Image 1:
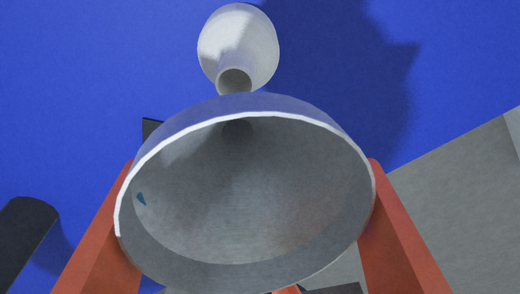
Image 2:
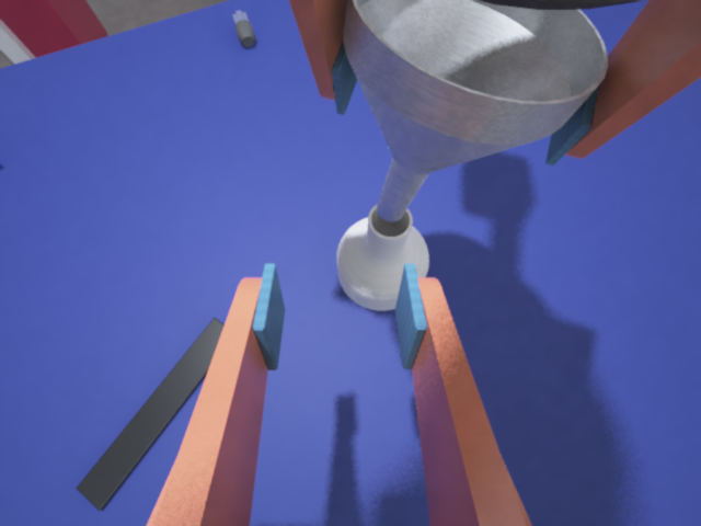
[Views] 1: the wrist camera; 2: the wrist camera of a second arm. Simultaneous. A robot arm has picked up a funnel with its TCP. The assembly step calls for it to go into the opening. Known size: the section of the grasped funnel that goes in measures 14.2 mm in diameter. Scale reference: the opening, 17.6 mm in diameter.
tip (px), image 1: (232, 103)
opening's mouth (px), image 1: (234, 85)
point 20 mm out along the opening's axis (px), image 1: (232, 105)
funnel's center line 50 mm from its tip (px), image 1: (243, 164)
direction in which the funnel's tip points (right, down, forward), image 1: [-0.16, -0.53, 0.83]
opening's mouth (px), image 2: (390, 219)
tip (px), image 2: (390, 210)
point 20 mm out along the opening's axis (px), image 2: (395, 194)
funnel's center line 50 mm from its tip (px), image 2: (437, 108)
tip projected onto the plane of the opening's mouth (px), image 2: (387, 225)
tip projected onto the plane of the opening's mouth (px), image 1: (234, 91)
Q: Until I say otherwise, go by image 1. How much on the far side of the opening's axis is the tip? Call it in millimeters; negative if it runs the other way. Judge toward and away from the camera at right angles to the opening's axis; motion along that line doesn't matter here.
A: 3.4
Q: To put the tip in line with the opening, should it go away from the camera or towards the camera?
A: towards
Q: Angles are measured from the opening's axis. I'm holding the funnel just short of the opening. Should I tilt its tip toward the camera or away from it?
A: Toward the camera.
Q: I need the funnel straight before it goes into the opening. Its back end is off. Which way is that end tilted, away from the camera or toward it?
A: Toward the camera.
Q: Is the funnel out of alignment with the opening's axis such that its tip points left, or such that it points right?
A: left
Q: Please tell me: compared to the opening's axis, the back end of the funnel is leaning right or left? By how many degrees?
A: right, 7°
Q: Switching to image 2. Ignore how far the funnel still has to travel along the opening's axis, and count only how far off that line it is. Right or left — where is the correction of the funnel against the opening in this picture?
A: Right
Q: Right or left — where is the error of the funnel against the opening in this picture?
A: Left
